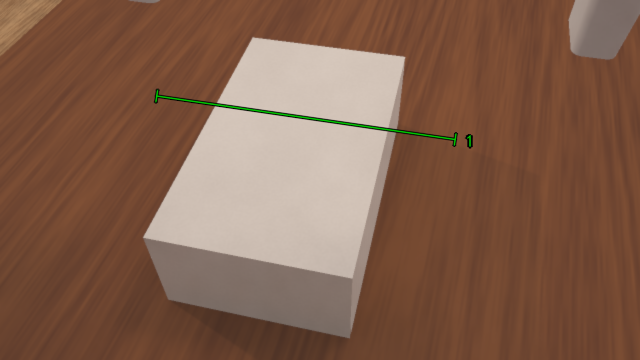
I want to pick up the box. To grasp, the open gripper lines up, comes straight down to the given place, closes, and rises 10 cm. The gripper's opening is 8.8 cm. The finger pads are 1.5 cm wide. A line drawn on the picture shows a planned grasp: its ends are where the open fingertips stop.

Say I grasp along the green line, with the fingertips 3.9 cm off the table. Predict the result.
The fingers miss it, and close on air.

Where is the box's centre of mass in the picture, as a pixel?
(295, 169)
